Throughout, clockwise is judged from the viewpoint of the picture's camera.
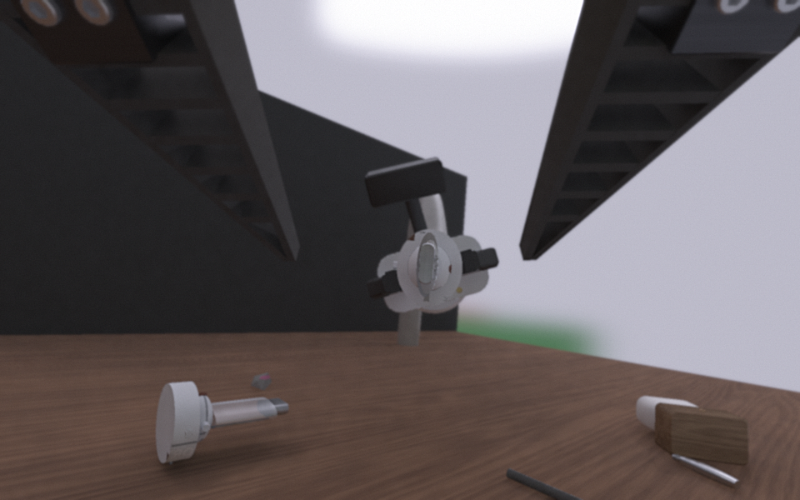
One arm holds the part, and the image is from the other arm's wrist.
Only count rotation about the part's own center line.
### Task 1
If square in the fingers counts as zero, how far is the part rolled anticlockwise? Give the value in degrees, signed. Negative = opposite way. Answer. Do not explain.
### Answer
-20
